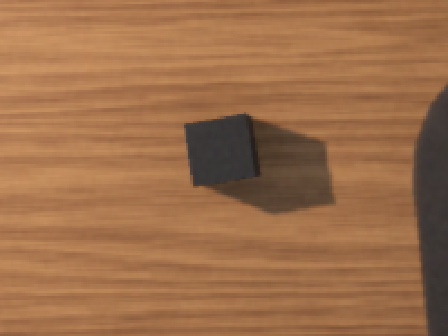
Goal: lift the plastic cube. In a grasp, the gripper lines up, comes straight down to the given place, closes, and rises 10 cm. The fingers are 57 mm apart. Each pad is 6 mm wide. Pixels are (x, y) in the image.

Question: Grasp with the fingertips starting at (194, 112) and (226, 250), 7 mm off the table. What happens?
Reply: It's held firmly, and lifts cleanly.
